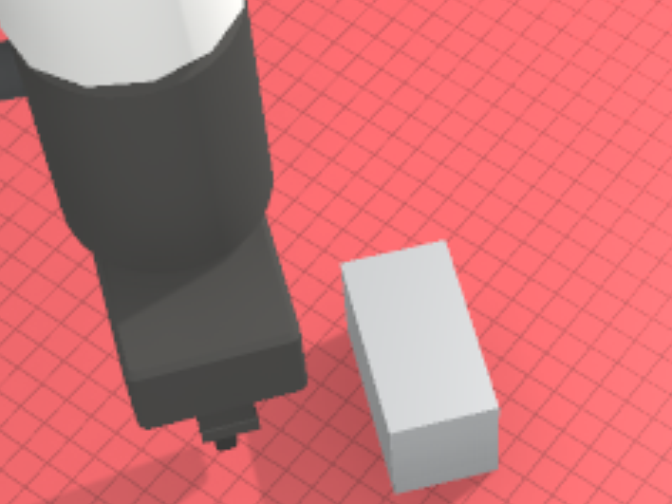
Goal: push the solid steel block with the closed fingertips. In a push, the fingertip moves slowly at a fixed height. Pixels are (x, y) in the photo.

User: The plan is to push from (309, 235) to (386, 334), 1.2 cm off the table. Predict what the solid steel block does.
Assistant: It slides along with almost no turn.
